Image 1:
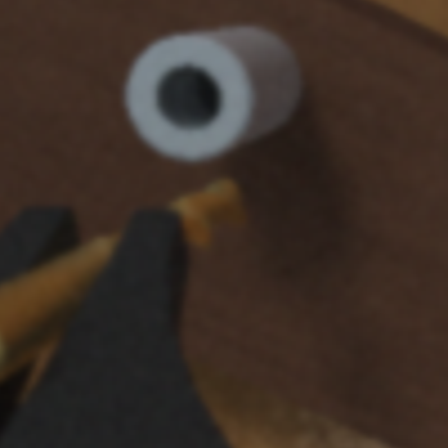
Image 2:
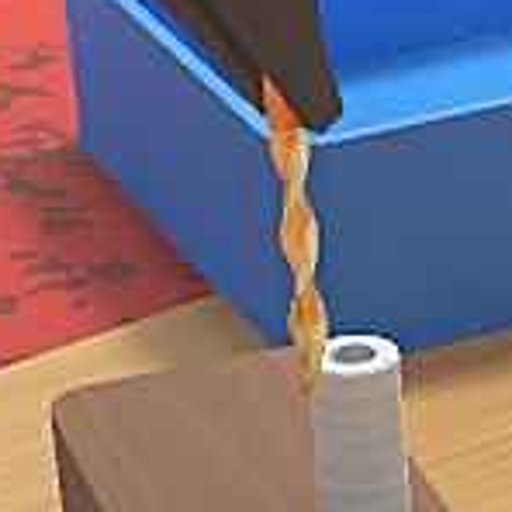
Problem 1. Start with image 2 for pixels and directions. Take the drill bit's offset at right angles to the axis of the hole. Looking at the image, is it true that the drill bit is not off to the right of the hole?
Yes
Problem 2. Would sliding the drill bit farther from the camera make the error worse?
No
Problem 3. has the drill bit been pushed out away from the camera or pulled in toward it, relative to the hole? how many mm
pulled in toward the camera, 8 mm
